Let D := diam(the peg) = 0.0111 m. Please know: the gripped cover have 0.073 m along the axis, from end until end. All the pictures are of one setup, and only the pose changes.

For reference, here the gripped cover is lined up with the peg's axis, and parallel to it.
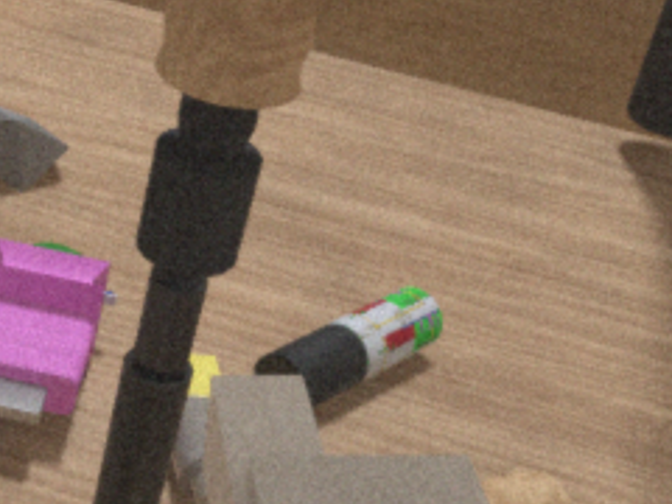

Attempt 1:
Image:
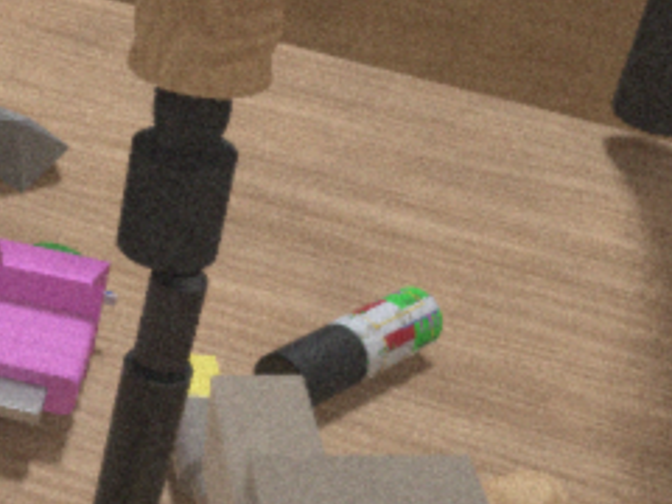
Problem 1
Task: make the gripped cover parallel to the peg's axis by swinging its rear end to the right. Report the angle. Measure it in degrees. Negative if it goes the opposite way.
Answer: +2
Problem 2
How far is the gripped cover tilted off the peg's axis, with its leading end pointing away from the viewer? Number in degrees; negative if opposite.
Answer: -2
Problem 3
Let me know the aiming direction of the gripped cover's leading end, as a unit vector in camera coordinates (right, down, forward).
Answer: [-0.09, 0.81, 0.58]

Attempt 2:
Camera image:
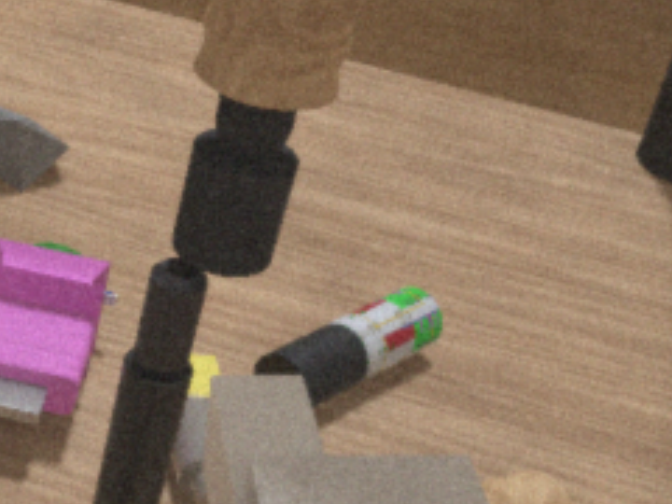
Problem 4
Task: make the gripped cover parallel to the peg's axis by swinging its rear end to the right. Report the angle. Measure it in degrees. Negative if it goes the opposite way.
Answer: 0
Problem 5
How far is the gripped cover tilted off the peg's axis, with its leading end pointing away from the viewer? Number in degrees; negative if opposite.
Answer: 0
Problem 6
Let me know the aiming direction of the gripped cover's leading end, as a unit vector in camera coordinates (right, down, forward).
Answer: [-0.12, 0.78, 0.61]

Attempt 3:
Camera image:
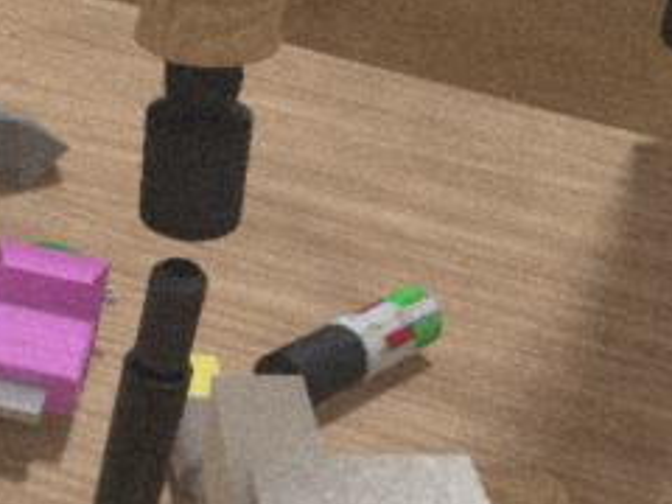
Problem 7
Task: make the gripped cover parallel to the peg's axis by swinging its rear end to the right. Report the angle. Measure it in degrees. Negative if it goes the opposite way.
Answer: +6
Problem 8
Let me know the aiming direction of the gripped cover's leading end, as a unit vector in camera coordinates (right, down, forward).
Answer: [-0.01, 0.79, 0.61]

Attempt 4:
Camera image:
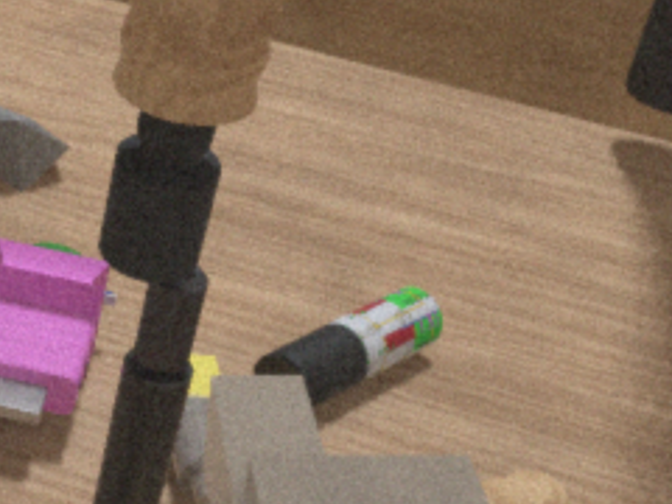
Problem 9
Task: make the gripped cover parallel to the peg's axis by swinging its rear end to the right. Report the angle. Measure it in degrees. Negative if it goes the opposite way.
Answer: 0
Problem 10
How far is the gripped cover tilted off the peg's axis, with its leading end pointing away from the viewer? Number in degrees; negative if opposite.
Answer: +4
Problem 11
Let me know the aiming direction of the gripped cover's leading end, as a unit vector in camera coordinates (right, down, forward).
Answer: [-0.11, 0.74, 0.66]

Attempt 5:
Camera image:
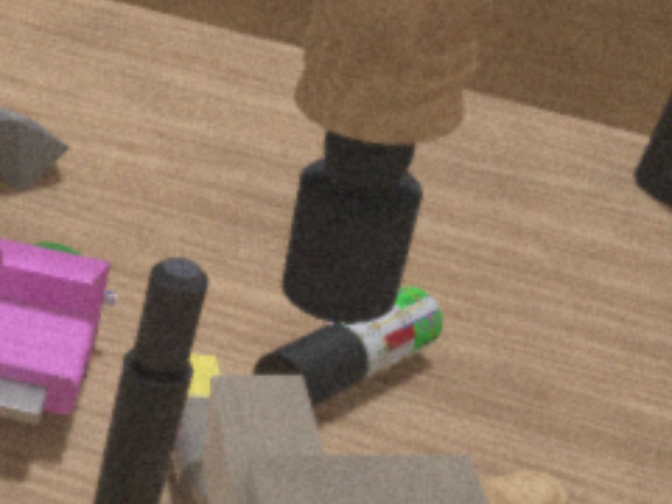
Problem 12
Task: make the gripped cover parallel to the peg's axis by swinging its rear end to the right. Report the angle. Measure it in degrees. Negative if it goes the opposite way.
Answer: +6
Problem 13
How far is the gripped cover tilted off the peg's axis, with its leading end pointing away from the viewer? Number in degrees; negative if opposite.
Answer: +4
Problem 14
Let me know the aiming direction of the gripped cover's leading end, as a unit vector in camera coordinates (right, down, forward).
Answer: [-0.01, 0.76, 0.65]

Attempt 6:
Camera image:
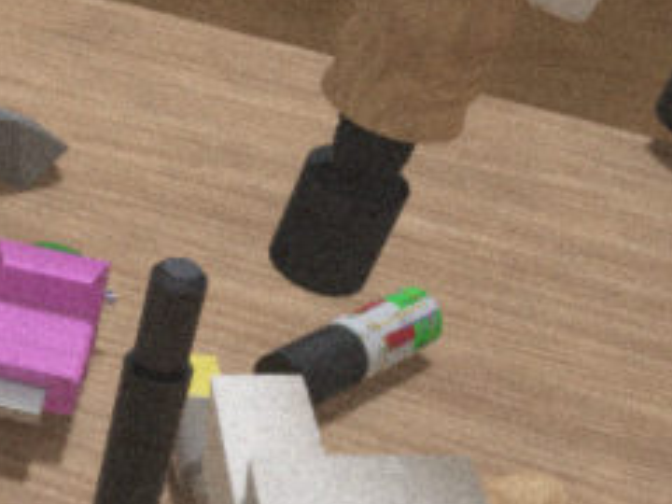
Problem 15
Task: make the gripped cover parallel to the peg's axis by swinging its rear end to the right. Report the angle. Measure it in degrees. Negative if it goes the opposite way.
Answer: -6
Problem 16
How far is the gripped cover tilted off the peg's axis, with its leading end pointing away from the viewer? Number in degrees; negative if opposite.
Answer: +2
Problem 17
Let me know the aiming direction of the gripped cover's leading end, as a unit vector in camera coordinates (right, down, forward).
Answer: [-0.21, 0.73, 0.66]
